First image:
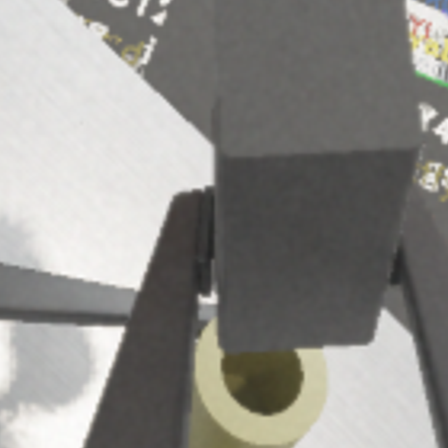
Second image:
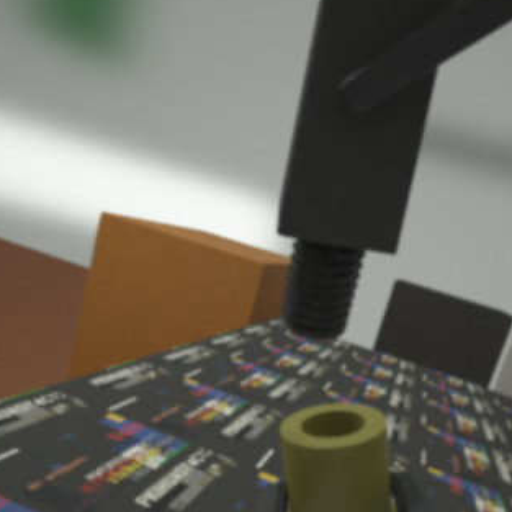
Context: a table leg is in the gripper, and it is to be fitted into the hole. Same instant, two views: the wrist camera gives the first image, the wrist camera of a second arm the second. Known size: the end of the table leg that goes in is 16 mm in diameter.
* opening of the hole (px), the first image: (262, 370)
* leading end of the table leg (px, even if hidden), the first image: (288, 293)
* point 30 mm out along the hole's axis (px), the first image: (312, 301)
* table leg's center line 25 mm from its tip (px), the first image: (291, 265)
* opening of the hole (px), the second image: (333, 423)
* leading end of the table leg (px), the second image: (313, 323)
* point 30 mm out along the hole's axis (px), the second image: (322, 306)
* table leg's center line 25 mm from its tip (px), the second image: (335, 219)
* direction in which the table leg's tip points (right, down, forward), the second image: [-0.19, 0.84, 0.51]
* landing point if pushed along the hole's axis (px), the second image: (323, 429)
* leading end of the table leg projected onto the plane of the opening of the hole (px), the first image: (246, 355)
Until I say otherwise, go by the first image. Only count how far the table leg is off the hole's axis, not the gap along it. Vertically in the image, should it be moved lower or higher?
Lower
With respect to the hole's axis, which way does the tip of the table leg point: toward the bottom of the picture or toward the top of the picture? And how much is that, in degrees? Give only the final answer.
16° up
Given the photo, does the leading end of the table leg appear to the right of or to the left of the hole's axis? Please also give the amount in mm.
3 mm left
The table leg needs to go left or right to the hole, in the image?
Right
